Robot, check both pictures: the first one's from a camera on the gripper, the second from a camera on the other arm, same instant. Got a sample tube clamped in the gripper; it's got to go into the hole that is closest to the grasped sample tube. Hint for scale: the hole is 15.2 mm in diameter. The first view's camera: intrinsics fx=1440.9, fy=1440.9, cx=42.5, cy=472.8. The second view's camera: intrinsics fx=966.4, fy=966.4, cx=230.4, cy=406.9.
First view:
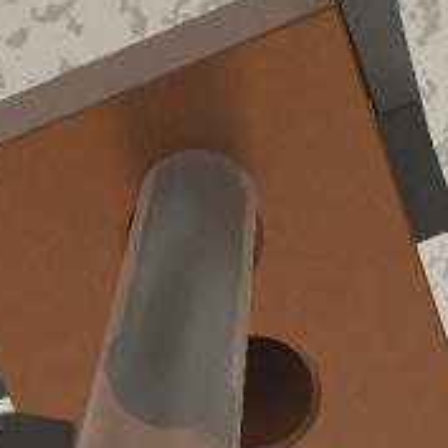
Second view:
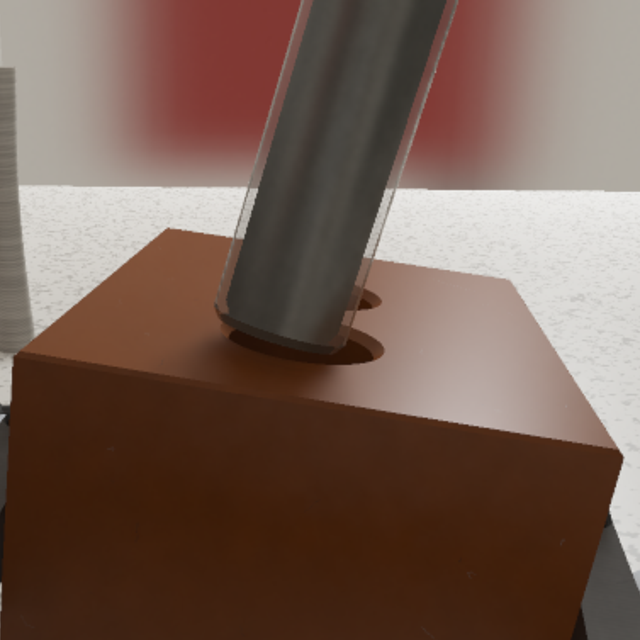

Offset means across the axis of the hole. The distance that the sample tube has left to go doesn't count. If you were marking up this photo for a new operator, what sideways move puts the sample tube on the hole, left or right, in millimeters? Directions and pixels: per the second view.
Right, 2.6 mm

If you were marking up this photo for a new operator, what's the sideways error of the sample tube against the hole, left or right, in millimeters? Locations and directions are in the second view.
Left, 2.6 mm

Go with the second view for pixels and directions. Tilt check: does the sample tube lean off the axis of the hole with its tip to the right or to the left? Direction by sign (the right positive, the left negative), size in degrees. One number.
-8.5

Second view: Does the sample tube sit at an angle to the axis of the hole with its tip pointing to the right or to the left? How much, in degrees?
left, 8.5°

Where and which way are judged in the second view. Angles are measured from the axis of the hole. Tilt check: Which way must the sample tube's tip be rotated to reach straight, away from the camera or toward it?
The tip must be rotated 6.3° away from the camera.

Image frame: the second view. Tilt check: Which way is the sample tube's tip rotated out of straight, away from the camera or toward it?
The tip is rotated 6.3° toward the camera.

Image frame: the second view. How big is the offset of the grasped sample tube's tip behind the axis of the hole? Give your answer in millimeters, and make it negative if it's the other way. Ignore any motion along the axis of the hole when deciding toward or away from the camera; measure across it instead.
-4.1

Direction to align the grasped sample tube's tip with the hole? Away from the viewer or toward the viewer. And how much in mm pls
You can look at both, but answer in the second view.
away, 4.1 mm
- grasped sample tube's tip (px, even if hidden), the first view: (197, 201)
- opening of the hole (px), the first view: (190, 239)
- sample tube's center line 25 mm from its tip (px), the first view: (182, 300)
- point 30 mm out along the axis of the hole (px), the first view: (199, 321)
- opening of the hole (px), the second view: (302, 337)
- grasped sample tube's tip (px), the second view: (276, 332)
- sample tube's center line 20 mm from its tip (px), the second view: (339, 131)
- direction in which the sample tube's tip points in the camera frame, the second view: [-0.28, 0.93, 0.25]
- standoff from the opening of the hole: 1.2 mm
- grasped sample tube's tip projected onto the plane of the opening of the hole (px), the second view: (275, 344)
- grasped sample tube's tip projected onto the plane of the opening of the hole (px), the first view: (197, 198)

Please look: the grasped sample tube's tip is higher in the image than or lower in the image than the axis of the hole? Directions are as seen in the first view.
higher

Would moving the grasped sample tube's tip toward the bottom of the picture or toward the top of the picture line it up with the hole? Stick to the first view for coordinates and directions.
down

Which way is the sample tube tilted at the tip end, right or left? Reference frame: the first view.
Right

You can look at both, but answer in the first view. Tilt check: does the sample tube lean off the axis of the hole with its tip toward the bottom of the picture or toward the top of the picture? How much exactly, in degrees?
up, 9.3°
